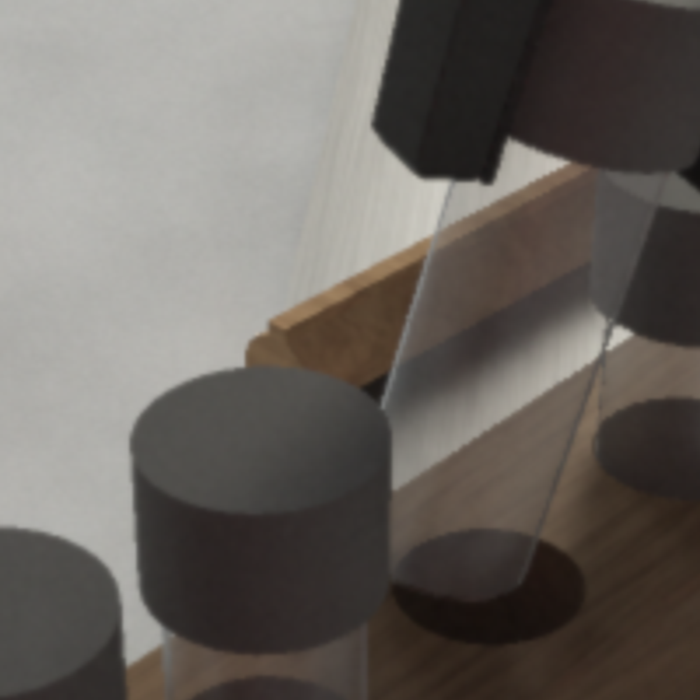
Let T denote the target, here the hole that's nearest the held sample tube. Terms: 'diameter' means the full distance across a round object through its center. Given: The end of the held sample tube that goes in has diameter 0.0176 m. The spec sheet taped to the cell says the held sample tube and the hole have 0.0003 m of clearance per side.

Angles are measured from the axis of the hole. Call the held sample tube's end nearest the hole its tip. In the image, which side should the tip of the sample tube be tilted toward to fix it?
Right
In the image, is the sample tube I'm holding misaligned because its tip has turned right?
No
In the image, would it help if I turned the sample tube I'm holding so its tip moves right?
Yes
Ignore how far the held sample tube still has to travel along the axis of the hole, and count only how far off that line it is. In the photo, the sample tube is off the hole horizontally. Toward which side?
The left side
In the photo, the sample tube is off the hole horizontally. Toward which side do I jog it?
The right side
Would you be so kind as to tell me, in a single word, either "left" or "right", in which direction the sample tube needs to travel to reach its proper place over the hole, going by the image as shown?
right
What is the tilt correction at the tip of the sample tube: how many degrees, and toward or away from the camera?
8° away from the camera
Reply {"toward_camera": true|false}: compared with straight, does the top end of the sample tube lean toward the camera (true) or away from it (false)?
{"toward_camera": false}
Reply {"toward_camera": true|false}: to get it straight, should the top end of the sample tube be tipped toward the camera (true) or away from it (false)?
{"toward_camera": true}
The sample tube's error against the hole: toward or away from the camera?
Away
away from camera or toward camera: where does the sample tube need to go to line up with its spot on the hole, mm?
toward camera, 1.2 mm
